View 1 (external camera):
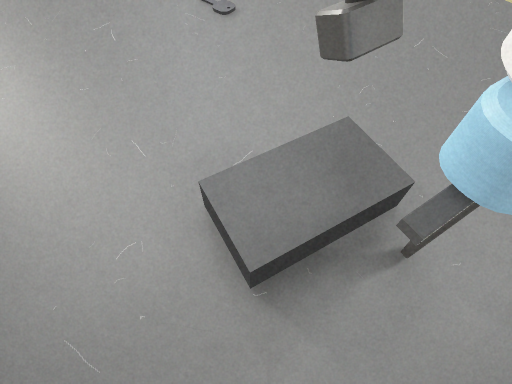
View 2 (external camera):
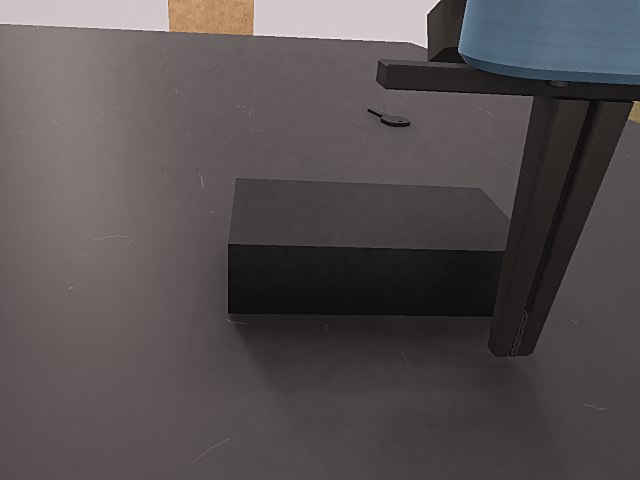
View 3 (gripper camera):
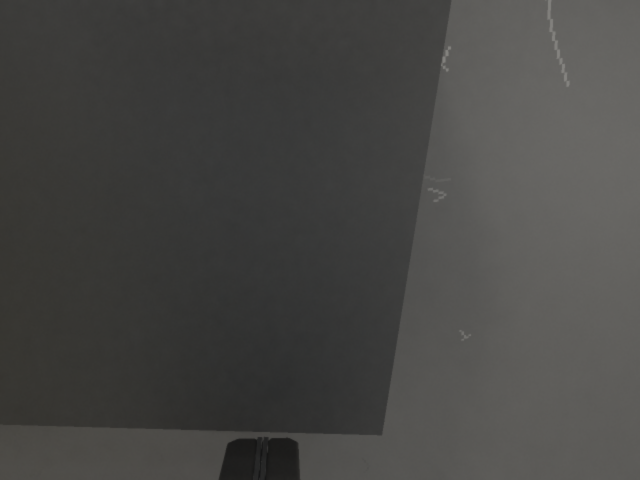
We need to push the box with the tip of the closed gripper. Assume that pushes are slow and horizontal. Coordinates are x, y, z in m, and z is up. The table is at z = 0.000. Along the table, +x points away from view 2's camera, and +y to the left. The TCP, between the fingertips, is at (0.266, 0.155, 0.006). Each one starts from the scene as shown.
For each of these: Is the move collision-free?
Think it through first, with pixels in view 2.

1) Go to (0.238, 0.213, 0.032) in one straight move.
Path of the gripper's tip: (509, 352) to (350, 326)
Height above the table: 0.006 m to 0.032 m
Nothing is in the way.
Answer: Yes

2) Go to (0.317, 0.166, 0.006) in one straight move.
Path of the gripper's tip: (509, 352) to (444, 274)
Height above the table: 0.006 m to 0.006 m
After 0.025 m, a finger hits the box at (501, 250).
Answer: No

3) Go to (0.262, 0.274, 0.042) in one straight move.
Path of the gripper's tip: (509, 352) to (147, 238)
Height above the table: 0.006 m to 0.042 m
Nothing is in the way.
Answer: Yes

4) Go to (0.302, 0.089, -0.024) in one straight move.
Path of the gripper's tip: (509, 352) to (617, 363)
Height above the table: 0.006 m to -0.024 m
After 0.015 m, a finger hits the table at (531, 350).
Answer: No

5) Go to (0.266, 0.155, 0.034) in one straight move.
Path of the gripper's tip: (509, 352) to (530, 279)
Height above the table: 0.006 m to 0.034 m
Nothing is in the way.
Answer: Yes
